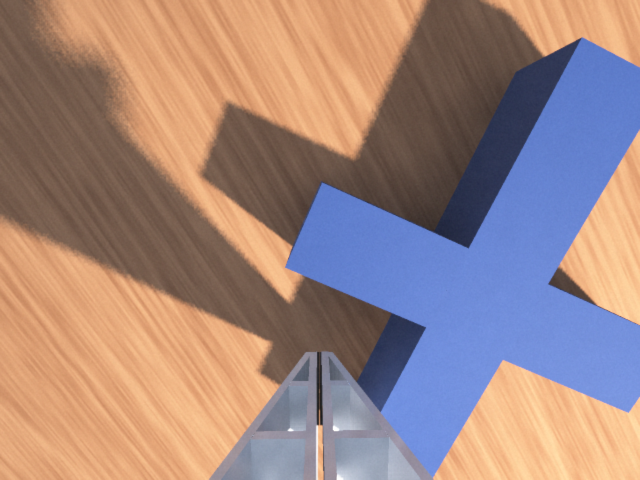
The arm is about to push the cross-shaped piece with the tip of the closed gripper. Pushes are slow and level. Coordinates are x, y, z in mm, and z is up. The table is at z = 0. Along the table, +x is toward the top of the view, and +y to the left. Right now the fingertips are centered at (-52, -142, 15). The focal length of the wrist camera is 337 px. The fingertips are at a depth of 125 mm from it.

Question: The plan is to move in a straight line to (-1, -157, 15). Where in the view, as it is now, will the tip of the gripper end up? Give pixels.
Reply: (364, 234)

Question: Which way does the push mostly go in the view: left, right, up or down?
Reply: up

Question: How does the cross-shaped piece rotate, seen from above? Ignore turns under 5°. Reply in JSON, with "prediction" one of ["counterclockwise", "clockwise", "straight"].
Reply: {"prediction": "clockwise"}

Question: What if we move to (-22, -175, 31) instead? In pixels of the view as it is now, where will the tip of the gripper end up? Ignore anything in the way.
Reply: (428, 310)

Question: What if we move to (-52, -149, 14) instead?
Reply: (338, 369)
